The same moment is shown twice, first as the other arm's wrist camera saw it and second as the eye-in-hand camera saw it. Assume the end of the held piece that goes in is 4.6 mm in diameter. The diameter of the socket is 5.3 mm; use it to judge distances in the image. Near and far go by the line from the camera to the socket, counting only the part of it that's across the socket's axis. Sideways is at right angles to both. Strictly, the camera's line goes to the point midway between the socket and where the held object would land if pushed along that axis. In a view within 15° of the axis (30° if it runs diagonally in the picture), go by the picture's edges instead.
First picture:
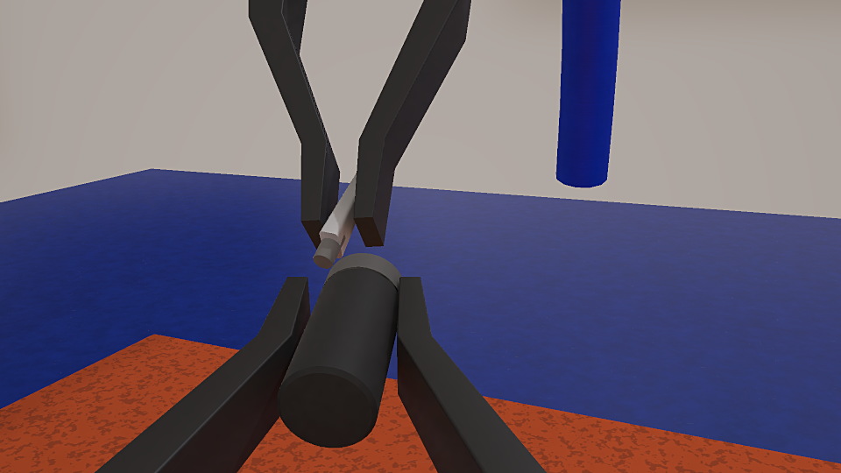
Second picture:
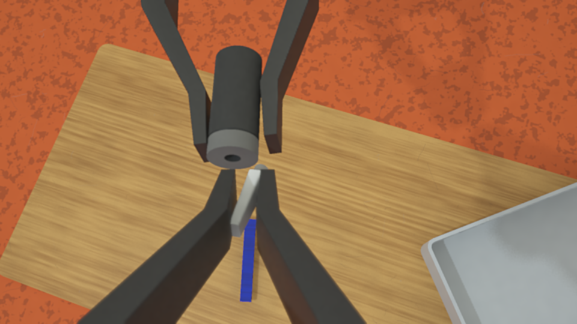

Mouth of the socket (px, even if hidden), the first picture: x=365, y=288
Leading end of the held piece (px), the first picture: x=322, y=262
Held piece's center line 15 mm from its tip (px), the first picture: x=346, y=213
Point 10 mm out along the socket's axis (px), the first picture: x=372, y=265
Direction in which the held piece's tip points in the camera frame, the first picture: [-0.29, 0.73, -0.62]
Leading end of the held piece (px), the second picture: x=261, y=169
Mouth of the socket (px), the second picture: x=232, y=158
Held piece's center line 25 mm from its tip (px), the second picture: x=235, y=228
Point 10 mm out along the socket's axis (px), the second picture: x=230, y=186
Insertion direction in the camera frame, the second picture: [0.01, -0.90, 0.44]
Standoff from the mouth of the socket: 5.7 mm
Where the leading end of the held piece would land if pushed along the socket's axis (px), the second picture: x=262, y=153
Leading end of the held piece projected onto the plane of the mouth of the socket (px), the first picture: x=316, y=274

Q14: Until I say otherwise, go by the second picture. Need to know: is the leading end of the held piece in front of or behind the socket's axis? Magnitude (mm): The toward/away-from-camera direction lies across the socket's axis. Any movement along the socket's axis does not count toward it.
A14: In front, 4.8 mm

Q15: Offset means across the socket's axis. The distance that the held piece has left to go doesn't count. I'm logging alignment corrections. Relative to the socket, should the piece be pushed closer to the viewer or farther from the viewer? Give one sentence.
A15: It should be pushed farther from the viewer.

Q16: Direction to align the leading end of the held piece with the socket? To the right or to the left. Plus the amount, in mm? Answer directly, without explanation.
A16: Left, 9.5 mm

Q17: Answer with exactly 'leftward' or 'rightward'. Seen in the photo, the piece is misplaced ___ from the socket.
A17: rightward

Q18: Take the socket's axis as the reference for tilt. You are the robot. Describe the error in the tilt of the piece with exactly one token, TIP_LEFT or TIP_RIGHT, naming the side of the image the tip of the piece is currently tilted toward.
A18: TIP_RIGHT

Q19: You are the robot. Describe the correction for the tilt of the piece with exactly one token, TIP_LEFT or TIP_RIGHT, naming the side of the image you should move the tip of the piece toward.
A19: TIP_LEFT

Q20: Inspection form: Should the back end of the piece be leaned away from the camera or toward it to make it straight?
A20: The back end should be leaned 20° away from the camera.

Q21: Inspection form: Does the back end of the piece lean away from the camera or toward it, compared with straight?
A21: The back end leans 20° toward the camera.
